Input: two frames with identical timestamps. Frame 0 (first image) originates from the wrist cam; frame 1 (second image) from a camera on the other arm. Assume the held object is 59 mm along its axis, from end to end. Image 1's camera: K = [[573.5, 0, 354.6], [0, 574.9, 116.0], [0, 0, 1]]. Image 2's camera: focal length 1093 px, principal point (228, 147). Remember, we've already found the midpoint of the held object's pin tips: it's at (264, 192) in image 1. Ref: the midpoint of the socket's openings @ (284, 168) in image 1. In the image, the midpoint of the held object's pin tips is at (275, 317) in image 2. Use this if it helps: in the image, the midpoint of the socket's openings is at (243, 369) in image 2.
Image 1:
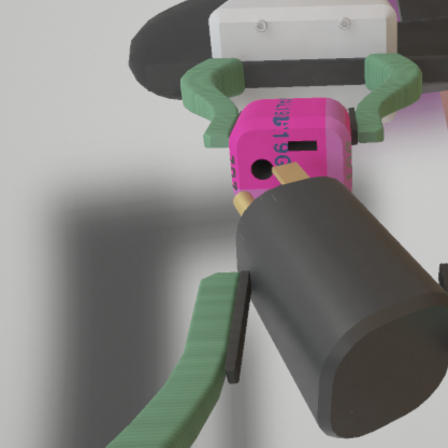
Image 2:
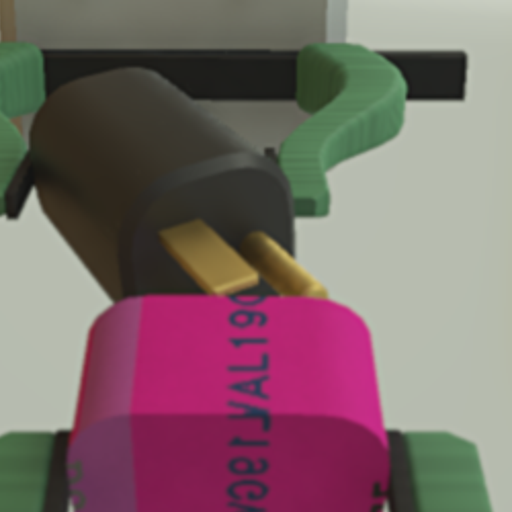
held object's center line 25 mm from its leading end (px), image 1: (307, 252)
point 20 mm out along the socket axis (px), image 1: (277, 203)
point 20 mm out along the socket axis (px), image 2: (243, 260)
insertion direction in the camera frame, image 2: [-0.01, 0.56, -0.83]
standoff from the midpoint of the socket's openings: 11 mm
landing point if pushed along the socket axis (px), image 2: (278, 378)
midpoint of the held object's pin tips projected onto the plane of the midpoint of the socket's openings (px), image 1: (269, 174)
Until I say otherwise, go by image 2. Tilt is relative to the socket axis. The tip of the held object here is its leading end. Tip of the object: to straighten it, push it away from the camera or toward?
Away
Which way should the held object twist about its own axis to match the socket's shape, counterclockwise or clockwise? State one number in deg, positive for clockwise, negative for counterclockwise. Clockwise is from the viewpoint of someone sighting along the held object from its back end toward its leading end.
-2.3
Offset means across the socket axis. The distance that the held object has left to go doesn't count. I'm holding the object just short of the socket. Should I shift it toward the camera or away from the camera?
I should shift it toward the camera.
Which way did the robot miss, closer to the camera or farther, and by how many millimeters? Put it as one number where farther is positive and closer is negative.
+2 mm
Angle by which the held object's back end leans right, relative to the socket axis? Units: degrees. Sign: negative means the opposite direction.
-27.8
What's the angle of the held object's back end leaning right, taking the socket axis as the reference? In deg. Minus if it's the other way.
-27.8
